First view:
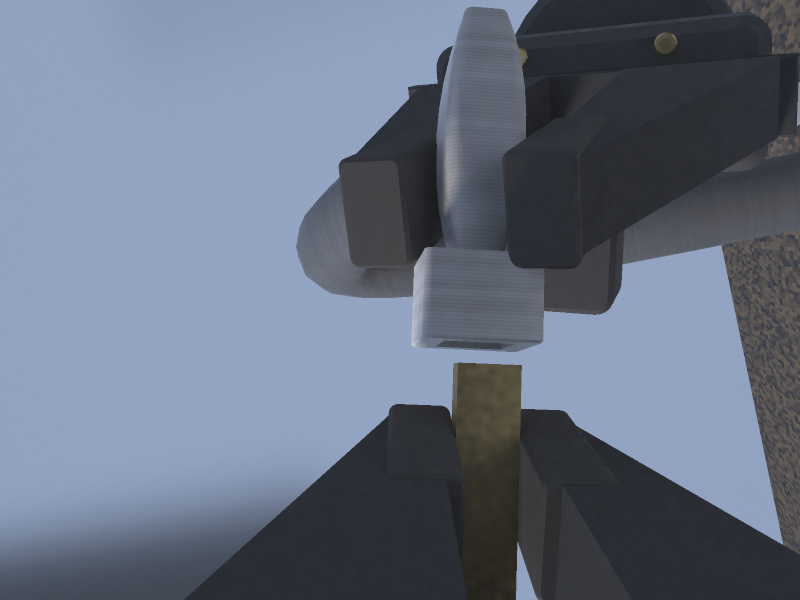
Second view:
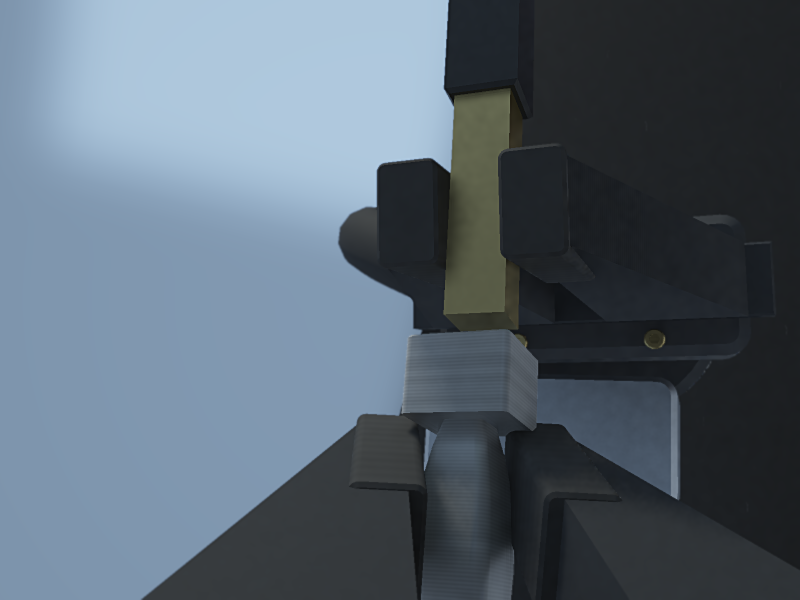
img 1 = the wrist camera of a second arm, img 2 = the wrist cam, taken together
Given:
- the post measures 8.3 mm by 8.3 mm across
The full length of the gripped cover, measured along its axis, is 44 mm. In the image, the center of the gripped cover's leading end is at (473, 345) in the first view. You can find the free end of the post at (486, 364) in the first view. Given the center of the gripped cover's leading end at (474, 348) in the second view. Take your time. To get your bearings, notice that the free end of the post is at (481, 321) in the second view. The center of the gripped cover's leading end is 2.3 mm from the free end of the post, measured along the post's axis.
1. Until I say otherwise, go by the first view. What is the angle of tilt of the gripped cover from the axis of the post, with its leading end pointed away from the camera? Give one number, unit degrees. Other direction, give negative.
-3
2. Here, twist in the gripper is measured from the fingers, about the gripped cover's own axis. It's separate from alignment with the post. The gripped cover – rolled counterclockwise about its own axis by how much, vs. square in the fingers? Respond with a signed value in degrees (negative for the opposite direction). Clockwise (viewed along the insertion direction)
+27
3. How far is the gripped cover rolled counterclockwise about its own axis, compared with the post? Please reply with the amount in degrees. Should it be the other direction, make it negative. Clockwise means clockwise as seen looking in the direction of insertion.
+4
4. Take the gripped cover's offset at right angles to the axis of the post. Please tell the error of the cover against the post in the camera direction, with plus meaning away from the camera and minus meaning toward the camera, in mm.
-5.3 mm
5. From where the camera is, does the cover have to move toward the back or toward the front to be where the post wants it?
back
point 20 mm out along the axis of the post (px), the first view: (490, 217)
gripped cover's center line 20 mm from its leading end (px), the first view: (477, 194)
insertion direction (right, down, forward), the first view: [-0.04, 1.00, -0.09]
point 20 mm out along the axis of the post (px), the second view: (476, 471)
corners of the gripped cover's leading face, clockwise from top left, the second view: (405, 334), (509, 327), (539, 361), (444, 365)
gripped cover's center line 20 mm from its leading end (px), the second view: (467, 491)
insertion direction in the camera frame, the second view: [0.06, -0.95, 0.30]
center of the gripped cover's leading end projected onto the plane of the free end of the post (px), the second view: (475, 332)
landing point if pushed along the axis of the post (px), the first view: (473, 363)
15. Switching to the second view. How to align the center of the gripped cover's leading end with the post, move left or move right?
right
